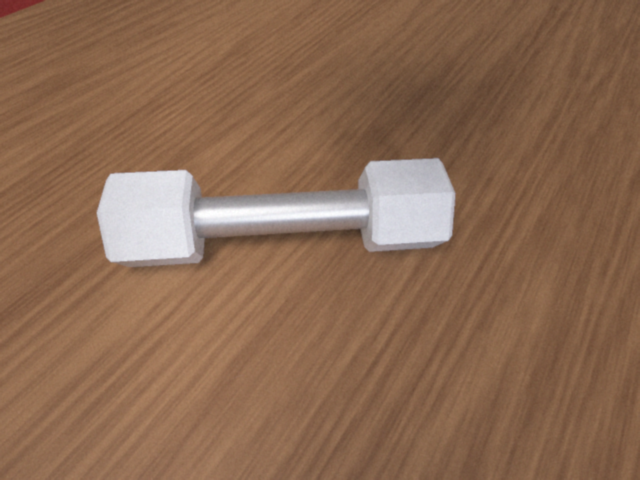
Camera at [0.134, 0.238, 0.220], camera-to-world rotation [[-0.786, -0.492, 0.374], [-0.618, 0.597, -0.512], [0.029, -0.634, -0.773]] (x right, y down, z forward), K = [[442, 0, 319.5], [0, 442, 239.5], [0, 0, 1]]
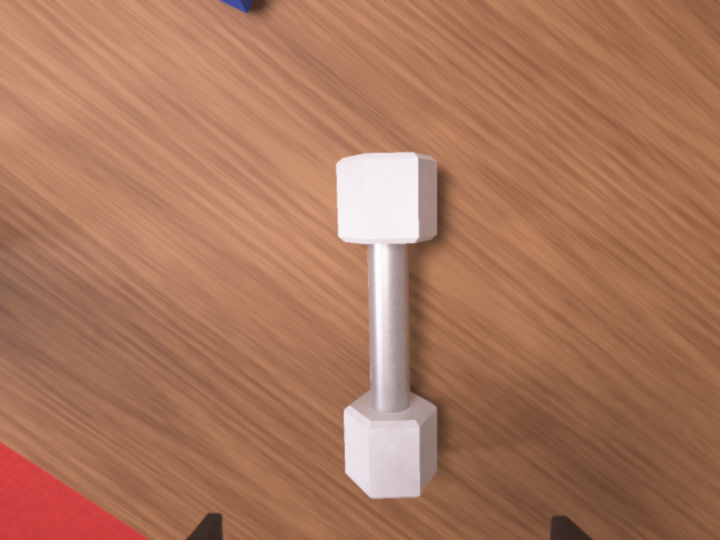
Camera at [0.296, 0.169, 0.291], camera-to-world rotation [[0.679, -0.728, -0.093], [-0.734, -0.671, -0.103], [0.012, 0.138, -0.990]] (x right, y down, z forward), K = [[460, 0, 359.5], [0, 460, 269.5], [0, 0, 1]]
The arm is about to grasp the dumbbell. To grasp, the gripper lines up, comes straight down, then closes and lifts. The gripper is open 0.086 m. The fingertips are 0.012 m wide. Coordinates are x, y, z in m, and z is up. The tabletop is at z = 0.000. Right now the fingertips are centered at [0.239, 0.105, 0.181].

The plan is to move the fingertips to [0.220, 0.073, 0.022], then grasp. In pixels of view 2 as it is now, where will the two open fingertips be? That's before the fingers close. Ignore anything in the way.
[315, 403] and [455, 404]

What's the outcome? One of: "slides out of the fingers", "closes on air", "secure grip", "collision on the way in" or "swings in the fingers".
swings in the fingers

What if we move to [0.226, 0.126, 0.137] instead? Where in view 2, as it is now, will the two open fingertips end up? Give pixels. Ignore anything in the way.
[190, 434] and [431, 436]
